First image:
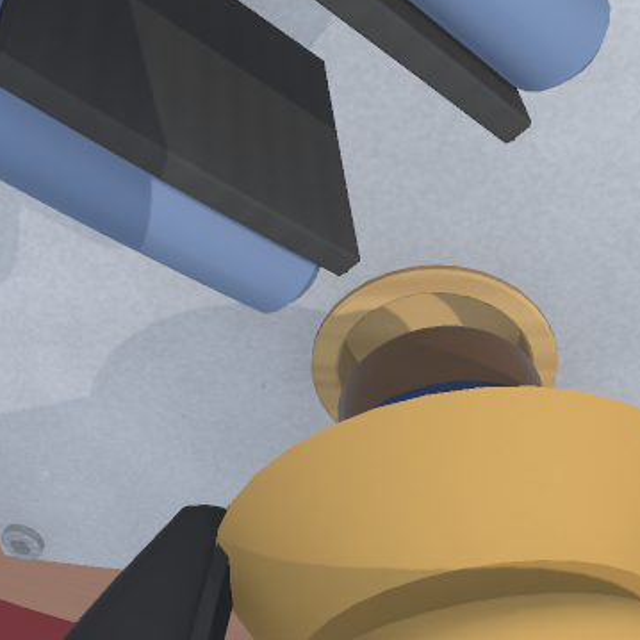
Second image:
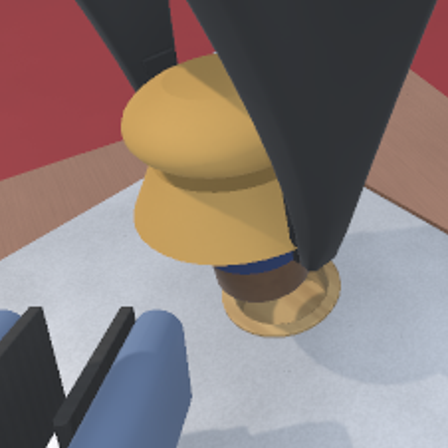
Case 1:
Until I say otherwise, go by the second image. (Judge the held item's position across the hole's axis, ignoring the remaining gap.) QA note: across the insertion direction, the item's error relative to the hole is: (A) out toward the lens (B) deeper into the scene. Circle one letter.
A

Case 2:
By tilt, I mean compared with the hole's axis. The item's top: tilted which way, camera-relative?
Away from the camera.

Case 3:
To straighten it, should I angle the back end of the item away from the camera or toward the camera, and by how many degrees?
Toward the camera, 6 degrees

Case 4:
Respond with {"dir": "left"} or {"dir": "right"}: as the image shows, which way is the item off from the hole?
{"dir": "left"}

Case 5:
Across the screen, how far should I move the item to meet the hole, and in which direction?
3 mm to the right

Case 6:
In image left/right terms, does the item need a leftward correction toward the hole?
No
